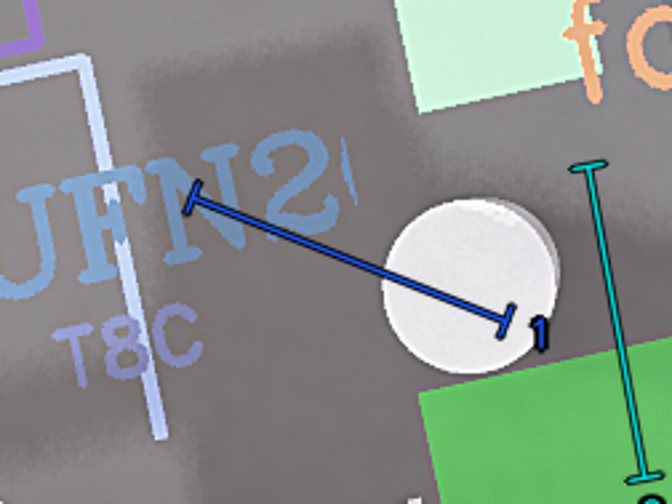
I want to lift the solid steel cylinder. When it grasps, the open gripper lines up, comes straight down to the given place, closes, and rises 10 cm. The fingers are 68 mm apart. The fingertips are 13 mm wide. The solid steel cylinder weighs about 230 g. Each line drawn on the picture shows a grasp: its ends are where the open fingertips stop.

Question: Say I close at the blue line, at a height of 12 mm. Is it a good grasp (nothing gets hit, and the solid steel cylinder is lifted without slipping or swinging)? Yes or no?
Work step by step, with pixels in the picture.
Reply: Open fingertips: (192, 197) and (505, 321)
Way in: a finger hits the solid steel cylinder at (507, 310).
Answer: No
